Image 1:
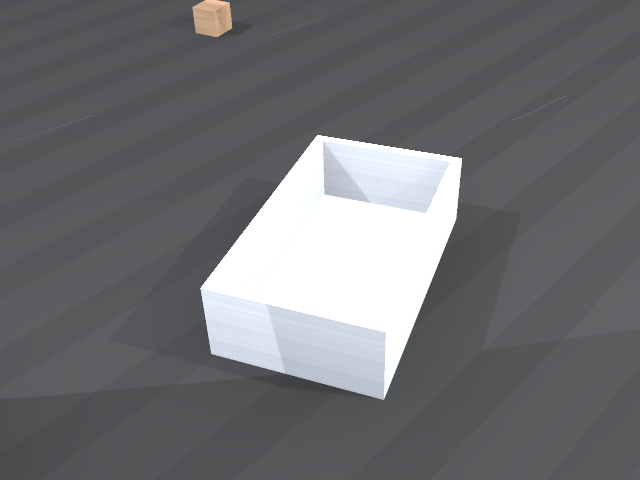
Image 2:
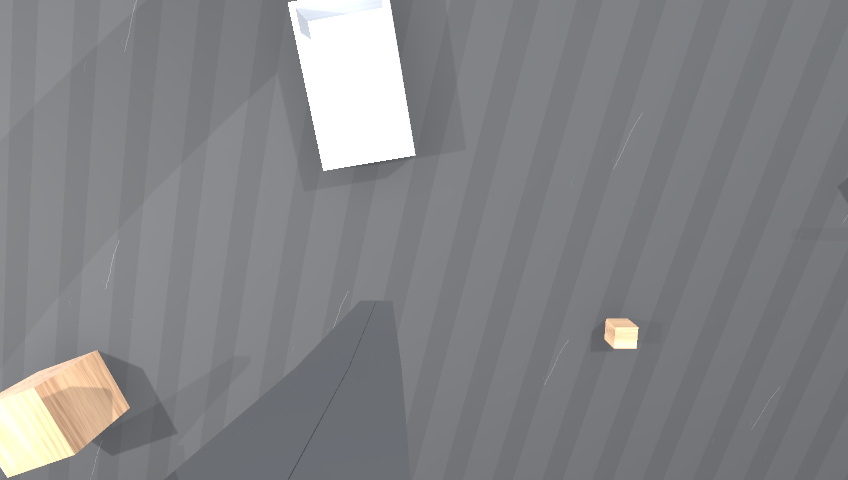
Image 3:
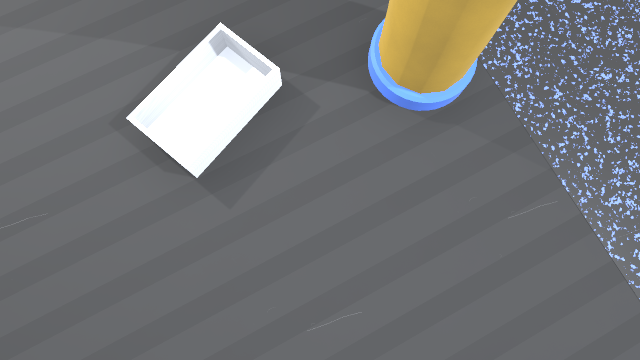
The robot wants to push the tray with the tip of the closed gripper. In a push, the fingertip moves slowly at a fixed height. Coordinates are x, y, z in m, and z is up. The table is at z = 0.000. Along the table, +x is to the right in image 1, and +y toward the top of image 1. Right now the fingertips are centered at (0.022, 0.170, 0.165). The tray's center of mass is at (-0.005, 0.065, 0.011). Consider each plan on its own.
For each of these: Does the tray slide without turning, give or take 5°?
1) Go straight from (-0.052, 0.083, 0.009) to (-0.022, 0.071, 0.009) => Yes
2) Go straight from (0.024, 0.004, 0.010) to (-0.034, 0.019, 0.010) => No
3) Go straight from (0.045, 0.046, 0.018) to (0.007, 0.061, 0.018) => Yes
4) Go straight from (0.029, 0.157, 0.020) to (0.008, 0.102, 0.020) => Yes
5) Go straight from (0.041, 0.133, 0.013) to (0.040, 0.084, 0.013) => No
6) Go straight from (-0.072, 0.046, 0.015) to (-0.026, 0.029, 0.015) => No
